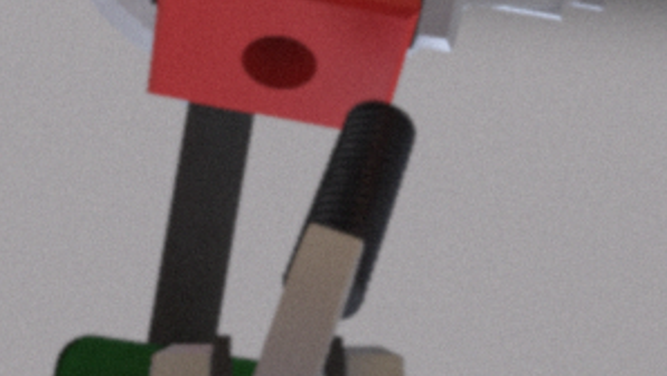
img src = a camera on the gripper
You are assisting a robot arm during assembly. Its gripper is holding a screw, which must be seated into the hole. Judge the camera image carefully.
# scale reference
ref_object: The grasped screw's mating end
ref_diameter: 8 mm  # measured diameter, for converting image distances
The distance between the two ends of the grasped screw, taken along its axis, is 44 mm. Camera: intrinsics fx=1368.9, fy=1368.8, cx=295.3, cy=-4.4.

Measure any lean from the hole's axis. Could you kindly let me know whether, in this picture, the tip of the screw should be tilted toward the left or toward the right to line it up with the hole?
The tip should be tilted toward the left.
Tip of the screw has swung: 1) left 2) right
2
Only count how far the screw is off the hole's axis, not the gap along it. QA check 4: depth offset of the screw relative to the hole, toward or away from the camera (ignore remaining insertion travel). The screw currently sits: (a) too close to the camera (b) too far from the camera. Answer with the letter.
b
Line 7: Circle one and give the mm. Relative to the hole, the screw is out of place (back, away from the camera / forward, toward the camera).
Back, away from the camera, 1.3 mm
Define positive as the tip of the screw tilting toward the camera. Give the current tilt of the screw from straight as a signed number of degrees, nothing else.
-4
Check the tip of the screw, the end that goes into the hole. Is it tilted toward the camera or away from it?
Away from it
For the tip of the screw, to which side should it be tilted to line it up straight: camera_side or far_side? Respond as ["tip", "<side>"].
["tip", "camera_side"]
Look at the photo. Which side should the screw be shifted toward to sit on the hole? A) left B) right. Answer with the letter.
A
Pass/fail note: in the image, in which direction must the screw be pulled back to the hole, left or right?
Left
